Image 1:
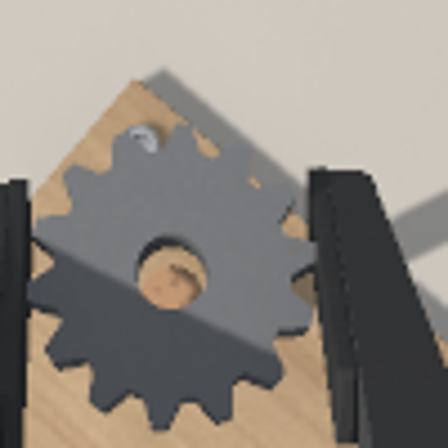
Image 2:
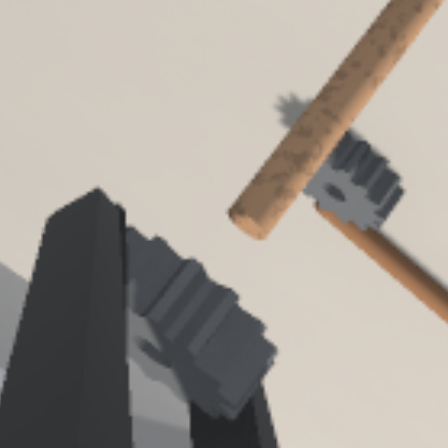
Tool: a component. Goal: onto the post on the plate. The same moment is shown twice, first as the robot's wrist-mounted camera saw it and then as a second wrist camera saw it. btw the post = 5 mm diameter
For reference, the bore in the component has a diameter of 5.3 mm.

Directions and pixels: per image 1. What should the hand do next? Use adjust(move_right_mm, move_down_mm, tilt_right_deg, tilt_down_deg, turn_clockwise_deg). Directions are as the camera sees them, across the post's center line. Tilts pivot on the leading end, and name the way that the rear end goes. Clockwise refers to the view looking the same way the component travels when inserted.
adjust(0.0, 0.0, 0, 0, 0)
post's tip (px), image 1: [172, 297]
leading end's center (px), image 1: [172, 283]
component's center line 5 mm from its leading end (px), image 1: [171, 275]
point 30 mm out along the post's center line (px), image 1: [170, 248]
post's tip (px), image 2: [246, 224]
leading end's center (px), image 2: [193, 295]
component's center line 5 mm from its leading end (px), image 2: [164, 332]
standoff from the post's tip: 10 mm
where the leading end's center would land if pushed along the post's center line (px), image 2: [246, 224]
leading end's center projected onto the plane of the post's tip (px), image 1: [172, 297]
